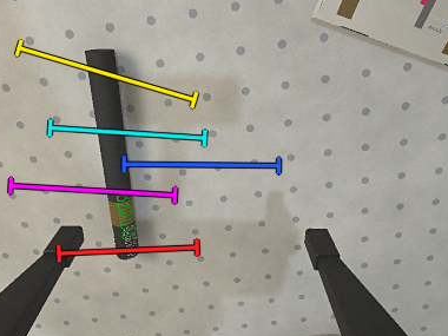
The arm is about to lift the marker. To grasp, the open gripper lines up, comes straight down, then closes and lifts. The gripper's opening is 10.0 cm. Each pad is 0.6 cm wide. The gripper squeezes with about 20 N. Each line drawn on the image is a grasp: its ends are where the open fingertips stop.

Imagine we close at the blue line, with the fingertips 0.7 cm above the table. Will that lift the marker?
No
